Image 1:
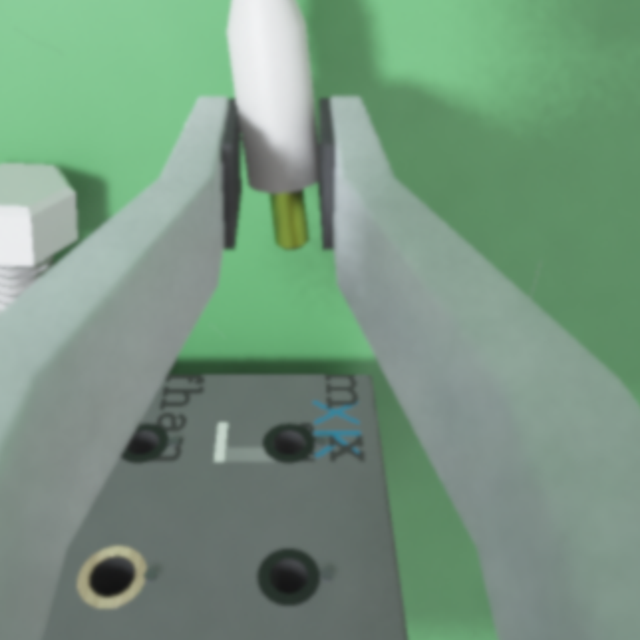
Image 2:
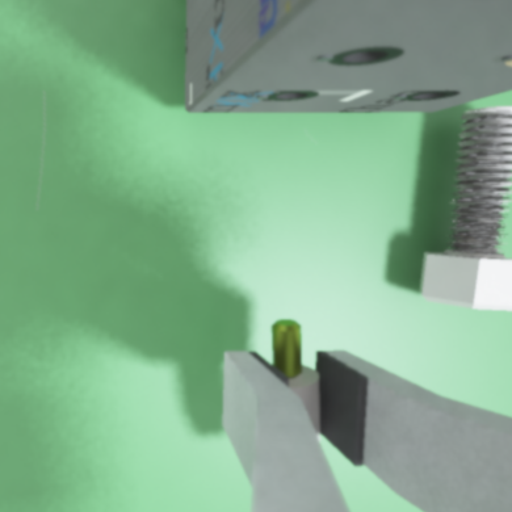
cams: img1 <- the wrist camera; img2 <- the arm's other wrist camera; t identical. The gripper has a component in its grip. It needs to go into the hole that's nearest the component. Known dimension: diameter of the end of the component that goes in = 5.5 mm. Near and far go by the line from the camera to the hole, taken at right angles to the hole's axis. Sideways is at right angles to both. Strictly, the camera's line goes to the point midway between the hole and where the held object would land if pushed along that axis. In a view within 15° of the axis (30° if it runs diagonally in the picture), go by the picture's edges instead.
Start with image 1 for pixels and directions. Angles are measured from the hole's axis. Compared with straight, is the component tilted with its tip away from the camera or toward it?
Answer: It's tilted with its tip toward the camera.
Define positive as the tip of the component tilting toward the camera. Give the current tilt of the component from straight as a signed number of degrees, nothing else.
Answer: 7
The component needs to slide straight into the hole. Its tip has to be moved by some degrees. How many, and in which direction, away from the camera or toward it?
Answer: 7 degrees, away from the camera.
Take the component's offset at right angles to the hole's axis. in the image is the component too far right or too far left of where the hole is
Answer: too far right
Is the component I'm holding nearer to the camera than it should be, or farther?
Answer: It's nearer than it should be.
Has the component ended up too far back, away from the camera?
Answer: No
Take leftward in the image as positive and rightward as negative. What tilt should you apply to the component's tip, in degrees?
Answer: 6°
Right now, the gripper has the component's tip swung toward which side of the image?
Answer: Right
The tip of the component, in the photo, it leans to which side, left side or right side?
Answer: right
